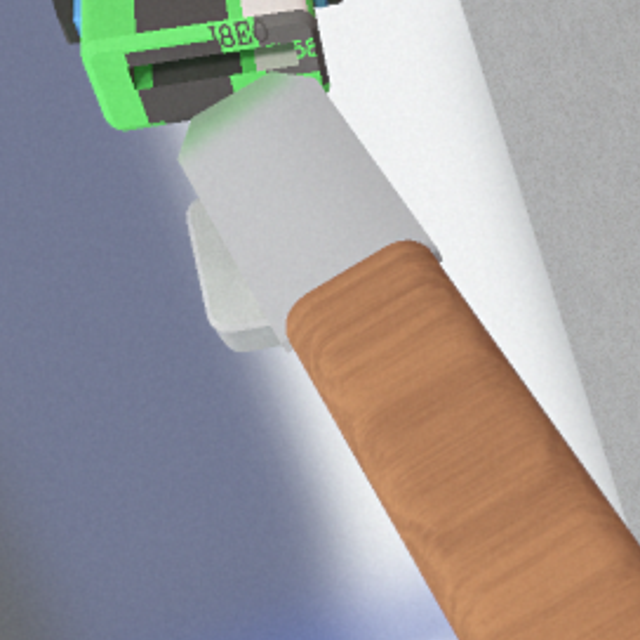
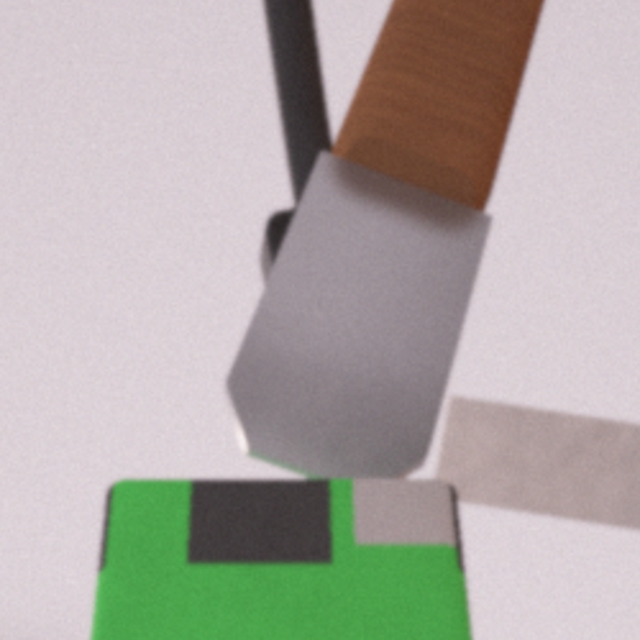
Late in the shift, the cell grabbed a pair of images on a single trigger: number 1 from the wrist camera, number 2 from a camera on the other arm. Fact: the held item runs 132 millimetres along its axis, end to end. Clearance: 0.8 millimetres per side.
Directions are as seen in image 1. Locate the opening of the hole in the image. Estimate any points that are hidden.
(214, 66)
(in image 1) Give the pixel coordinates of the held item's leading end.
(232, 97)
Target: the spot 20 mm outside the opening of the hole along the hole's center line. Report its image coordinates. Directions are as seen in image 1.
(222, 141)
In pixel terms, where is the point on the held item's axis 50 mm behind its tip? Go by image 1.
(352, 286)
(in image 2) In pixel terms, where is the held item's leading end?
(308, 474)
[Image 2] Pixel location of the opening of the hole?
(290, 527)
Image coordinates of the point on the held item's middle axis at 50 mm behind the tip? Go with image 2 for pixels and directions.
(400, 205)
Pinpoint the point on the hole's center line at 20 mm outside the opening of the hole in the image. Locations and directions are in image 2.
(290, 398)
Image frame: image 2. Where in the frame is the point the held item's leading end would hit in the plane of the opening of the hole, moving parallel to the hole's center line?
(308, 514)
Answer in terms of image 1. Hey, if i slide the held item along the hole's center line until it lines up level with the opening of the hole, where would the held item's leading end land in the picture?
(230, 76)
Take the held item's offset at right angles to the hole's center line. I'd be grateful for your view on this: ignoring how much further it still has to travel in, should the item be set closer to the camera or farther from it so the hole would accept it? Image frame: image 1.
closer
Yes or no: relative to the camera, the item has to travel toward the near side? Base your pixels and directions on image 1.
Yes
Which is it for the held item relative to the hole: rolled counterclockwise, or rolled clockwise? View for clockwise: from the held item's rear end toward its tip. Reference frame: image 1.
Counterclockwise
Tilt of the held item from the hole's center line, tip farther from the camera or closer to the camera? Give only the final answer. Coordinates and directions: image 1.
Farther
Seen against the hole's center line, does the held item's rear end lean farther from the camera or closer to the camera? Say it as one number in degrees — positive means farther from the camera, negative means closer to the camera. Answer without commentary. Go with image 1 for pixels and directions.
-2.4
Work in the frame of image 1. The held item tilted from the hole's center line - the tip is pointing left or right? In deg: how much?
Left, 14.4°
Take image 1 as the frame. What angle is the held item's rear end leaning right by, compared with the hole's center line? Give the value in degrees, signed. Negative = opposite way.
14.4
